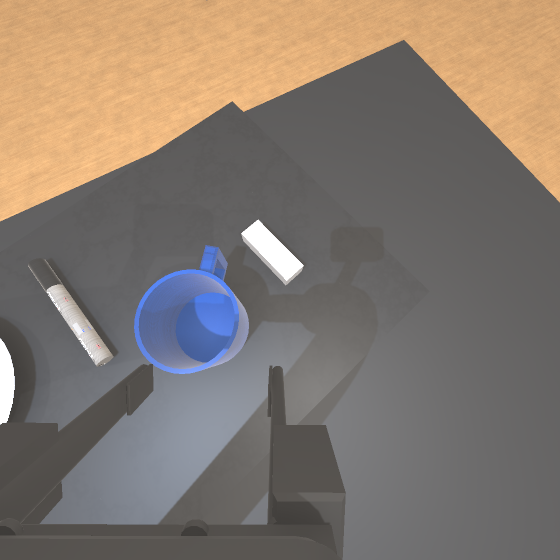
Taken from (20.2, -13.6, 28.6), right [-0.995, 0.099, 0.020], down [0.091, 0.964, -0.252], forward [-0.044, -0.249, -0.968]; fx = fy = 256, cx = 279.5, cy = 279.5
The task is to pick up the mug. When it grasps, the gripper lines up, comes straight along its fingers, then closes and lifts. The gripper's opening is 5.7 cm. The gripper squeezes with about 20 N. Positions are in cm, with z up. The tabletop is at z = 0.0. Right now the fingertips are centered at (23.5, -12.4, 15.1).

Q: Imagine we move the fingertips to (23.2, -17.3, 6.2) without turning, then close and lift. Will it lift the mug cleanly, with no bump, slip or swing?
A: Yes.

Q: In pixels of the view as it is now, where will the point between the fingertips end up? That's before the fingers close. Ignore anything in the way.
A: (237, 307)

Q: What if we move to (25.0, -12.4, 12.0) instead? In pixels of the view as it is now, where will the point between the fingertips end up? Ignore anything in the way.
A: (198, 374)

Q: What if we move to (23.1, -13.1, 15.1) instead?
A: (219, 363)
